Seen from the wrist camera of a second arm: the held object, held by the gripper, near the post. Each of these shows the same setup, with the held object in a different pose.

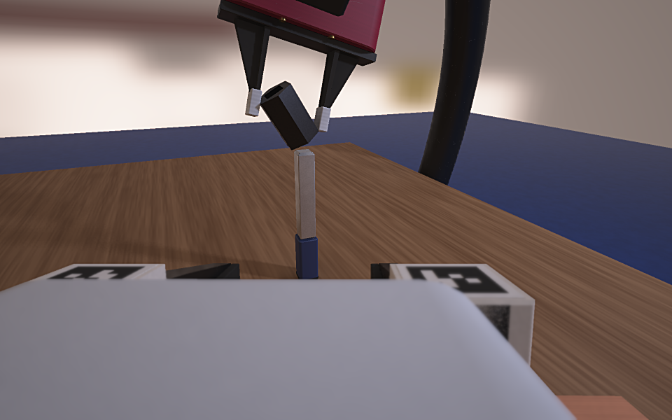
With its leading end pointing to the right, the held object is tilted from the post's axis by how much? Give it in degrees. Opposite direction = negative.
29
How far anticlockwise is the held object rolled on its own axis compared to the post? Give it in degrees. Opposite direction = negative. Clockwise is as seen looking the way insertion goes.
0
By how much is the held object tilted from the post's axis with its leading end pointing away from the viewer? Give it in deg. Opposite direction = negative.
14

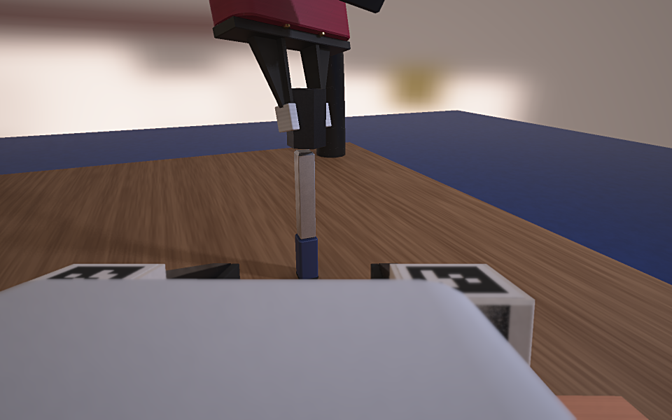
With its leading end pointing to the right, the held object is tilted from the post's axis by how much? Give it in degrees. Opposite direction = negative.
-1
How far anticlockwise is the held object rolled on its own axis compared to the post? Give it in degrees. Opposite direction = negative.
5
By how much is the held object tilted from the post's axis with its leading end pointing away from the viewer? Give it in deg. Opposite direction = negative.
-3

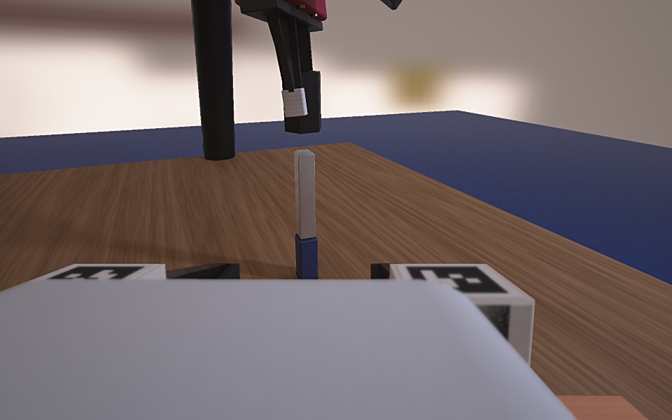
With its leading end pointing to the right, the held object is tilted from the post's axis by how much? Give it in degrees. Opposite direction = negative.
1
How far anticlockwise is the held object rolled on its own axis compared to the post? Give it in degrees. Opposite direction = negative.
35
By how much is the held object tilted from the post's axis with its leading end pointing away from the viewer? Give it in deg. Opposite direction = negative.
1

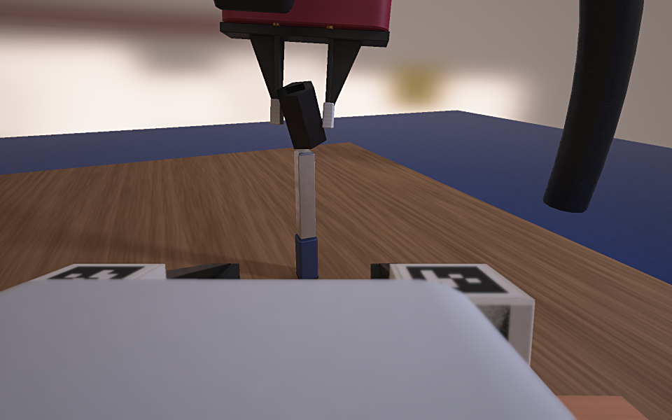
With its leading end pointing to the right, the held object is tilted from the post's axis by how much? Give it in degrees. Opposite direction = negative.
13
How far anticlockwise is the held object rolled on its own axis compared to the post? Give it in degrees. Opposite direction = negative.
-11
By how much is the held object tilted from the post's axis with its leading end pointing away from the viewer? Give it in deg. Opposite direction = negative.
15

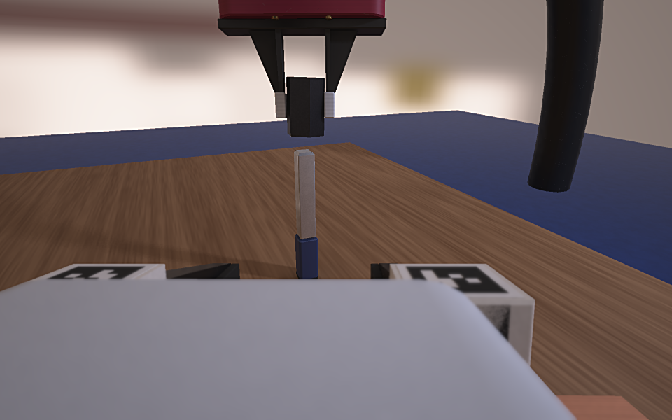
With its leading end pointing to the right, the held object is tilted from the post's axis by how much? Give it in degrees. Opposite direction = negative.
-1
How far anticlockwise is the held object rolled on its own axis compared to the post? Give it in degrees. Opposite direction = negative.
-4
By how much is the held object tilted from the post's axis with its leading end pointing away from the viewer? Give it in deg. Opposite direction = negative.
-3

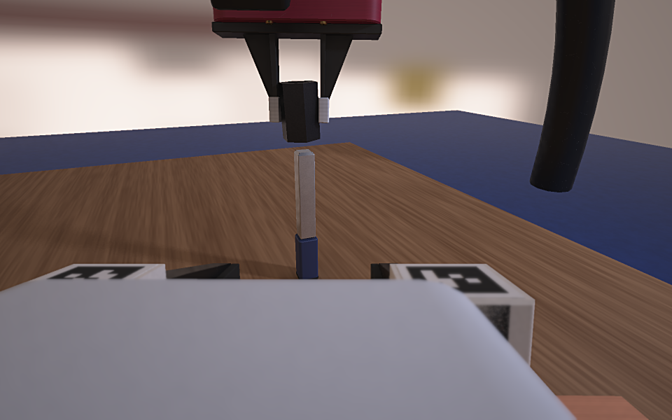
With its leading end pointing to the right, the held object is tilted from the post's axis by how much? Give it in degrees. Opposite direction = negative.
2
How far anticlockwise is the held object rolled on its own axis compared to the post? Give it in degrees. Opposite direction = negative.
-1
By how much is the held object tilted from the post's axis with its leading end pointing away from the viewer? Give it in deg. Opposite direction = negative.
0

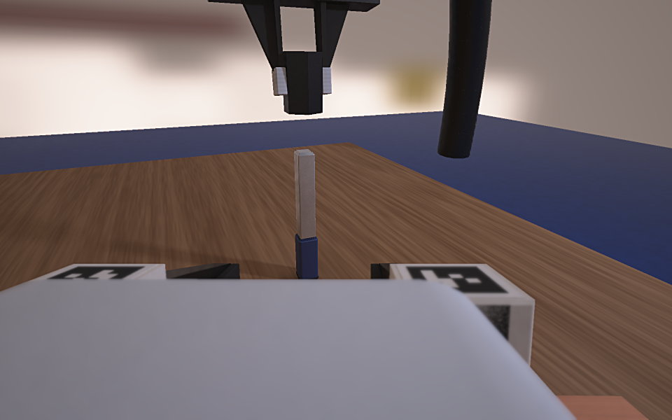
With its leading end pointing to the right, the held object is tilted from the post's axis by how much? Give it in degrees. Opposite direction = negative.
0
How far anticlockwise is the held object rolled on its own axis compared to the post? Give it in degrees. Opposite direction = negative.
0
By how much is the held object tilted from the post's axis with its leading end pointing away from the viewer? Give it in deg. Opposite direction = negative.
0

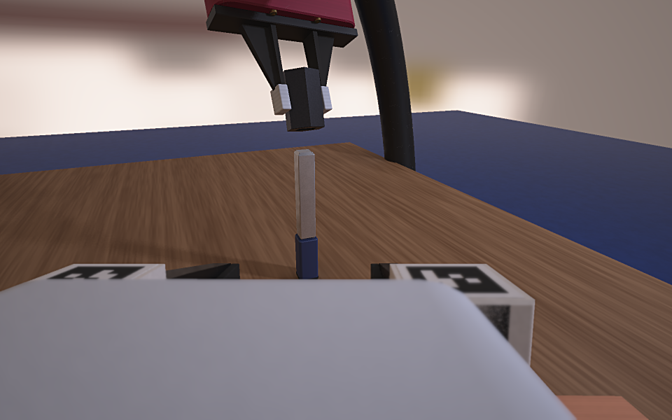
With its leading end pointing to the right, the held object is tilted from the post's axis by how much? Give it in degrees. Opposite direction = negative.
5
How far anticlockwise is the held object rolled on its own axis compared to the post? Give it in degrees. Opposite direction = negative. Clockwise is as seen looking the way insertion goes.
-1
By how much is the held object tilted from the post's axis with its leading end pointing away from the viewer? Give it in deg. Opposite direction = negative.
-16
